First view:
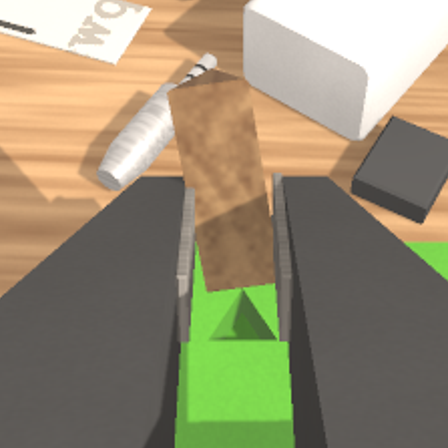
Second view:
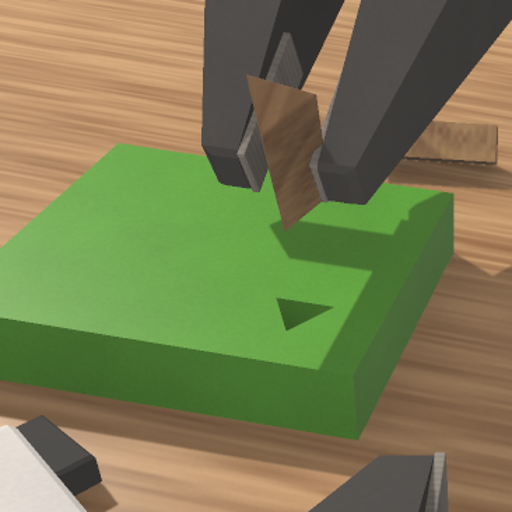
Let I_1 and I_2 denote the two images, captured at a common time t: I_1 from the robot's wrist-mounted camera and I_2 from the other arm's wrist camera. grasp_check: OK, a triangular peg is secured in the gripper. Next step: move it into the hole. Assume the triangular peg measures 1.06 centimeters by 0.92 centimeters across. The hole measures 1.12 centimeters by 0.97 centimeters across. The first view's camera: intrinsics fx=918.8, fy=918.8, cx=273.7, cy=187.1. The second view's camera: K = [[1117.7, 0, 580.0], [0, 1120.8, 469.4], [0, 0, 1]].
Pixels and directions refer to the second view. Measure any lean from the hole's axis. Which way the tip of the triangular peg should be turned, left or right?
It should be turned to the left.
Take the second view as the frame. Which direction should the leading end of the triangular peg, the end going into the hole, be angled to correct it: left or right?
left
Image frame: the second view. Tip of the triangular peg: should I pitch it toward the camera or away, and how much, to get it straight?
Toward, 32°
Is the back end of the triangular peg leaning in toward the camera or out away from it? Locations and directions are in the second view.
toward
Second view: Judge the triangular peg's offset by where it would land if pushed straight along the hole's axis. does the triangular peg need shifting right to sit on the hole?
no
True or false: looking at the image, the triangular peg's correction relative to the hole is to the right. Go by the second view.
False
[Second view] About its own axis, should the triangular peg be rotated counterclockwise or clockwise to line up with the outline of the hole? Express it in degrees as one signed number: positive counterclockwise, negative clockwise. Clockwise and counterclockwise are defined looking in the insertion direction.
0
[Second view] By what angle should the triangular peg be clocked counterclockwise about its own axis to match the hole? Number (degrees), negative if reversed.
0
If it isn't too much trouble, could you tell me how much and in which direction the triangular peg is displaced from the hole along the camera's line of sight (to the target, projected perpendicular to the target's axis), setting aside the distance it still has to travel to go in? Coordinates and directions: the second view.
3.7 mm away from the camera
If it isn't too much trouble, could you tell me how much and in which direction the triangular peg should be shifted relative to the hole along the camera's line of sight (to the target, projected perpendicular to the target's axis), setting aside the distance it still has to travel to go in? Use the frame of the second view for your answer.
3.7 mm toward the camera
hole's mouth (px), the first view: [242, 322]
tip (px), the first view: [245, 278]
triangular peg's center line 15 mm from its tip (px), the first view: [227, 181]
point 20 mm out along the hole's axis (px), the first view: [243, 254]
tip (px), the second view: [295, 202]
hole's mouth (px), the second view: [299, 311]
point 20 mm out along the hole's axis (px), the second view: [288, 212]
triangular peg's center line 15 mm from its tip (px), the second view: [285, 154]
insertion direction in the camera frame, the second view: [-0.07, 0.75, 0.66]
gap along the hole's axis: 19.8 mm
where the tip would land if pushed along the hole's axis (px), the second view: [305, 300]
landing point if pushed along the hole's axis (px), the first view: [244, 344]
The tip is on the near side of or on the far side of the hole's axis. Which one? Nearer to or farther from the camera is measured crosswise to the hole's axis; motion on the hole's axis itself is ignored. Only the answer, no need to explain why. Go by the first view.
near side
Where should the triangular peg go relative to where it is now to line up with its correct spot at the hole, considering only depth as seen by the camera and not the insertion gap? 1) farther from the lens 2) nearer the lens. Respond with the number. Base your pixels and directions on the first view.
1
